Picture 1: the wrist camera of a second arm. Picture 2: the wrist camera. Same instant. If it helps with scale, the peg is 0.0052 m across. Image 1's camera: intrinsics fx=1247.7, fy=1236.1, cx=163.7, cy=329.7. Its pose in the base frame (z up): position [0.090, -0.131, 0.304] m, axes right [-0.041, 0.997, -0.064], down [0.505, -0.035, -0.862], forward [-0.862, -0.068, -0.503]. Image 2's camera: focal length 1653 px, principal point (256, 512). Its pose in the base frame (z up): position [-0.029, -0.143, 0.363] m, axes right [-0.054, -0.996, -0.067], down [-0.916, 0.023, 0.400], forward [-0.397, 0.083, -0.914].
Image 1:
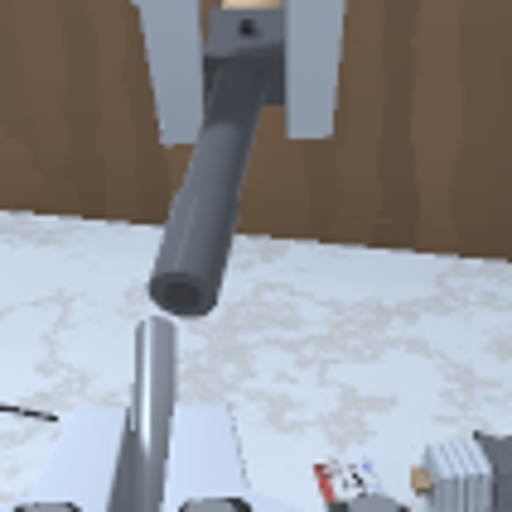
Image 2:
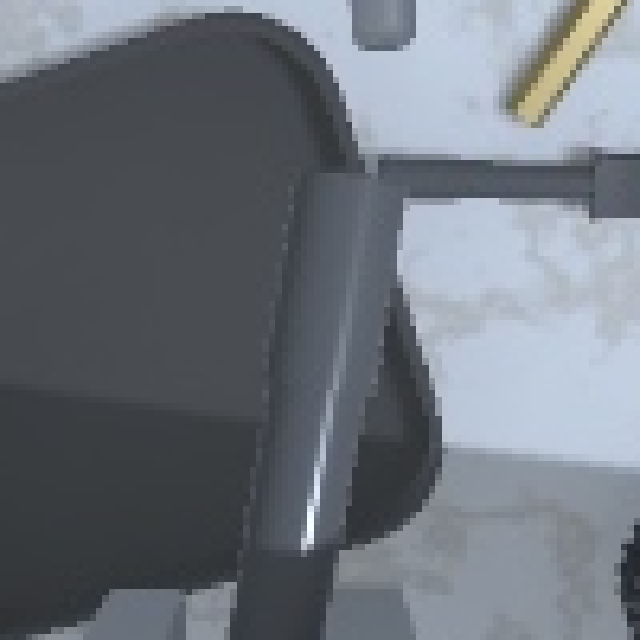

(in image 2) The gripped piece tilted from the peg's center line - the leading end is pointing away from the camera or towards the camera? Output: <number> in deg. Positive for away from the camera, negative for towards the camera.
-1.0
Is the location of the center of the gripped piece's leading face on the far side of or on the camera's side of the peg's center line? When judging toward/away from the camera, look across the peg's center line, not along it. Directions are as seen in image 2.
Far side
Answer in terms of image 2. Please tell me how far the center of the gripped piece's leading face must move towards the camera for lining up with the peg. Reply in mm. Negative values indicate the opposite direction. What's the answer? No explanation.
+5.3
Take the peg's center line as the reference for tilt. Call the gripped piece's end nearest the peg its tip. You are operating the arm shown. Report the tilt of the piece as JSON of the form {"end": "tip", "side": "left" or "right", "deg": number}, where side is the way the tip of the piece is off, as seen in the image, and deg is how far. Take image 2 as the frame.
{"end": "tip", "side": "right", "deg": 11.0}
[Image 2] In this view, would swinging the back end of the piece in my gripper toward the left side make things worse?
Yes
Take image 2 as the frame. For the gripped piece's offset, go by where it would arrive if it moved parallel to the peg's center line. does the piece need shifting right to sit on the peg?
yes
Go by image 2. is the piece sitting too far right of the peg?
no
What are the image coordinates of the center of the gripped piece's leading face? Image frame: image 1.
(182, 295)
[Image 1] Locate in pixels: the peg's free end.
(156, 324)
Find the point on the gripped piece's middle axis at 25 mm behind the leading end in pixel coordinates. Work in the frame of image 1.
(215, 175)
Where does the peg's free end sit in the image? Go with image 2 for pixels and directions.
(383, 47)
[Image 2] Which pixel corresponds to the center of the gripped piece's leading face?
(352, 177)
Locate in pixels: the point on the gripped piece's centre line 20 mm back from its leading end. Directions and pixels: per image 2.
(313, 409)
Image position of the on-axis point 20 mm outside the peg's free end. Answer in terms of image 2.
(389, 294)
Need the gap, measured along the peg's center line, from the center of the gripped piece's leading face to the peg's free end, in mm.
9.7
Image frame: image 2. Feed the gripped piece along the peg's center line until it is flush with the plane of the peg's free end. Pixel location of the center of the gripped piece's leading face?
(349, 61)
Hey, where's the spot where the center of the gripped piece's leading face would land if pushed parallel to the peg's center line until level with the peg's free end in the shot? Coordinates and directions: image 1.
(181, 350)
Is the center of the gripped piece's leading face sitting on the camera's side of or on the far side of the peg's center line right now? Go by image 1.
Far side
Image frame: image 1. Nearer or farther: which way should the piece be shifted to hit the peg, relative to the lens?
Nearer
